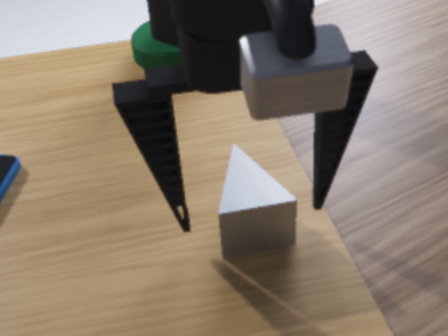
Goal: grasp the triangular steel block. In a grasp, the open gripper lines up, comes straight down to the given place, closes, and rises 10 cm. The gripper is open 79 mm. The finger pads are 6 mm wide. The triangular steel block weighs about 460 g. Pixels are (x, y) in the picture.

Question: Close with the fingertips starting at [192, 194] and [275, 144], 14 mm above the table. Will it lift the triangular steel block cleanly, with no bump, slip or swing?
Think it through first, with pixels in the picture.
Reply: Way in: clear.
The fingers overlap it by 22 mm from their tips.
They meet a corner or a slope.
That's too steep for friction to hold.
Answer: No.
